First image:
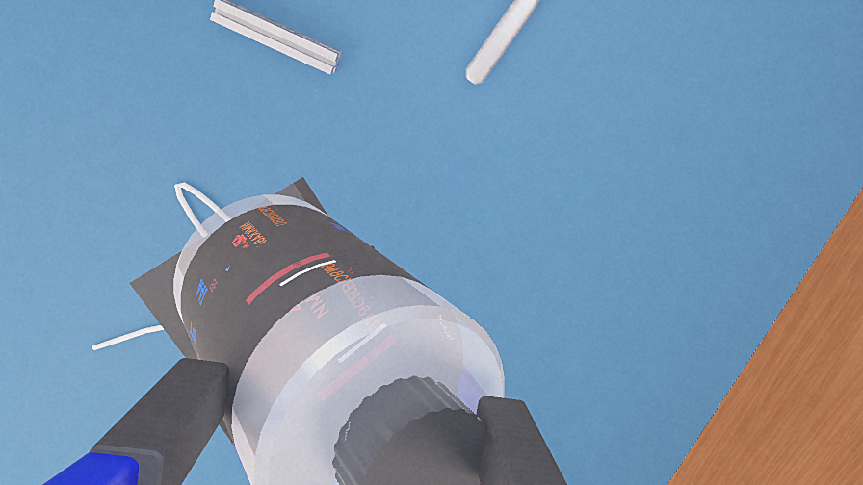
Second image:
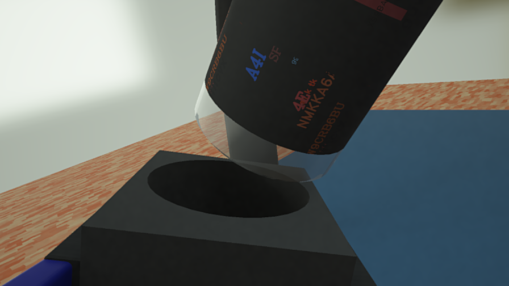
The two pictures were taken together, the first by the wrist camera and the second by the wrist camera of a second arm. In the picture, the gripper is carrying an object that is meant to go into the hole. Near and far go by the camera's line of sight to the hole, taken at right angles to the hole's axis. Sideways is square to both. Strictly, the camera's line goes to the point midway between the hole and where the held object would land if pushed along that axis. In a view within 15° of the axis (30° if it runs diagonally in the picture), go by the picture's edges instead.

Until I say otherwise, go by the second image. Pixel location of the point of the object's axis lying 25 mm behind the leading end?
(291, 78)

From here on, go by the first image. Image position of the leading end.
(265, 276)

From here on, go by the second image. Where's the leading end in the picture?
(263, 134)

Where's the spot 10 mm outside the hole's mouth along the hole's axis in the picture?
(233, 156)

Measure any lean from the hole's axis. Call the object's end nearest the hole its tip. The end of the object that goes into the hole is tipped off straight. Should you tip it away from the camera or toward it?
toward

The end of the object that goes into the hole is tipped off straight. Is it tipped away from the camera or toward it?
away

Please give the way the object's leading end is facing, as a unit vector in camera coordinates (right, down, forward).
[-0.38, 0.77, 0.52]

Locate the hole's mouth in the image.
(230, 182)

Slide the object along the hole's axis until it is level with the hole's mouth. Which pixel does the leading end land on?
(257, 176)

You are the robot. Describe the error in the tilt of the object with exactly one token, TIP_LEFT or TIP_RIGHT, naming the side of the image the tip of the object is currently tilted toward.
TIP_LEFT

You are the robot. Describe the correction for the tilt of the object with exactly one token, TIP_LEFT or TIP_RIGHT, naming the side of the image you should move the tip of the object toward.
TIP_RIGHT

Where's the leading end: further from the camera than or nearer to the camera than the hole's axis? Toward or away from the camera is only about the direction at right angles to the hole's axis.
Further

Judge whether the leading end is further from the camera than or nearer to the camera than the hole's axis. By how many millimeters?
12.6 mm further

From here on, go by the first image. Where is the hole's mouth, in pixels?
(266, 309)

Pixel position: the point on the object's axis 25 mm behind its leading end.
(289, 306)

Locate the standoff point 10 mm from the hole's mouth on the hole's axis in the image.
(262, 317)

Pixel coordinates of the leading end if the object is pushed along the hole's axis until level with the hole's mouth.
(272, 266)
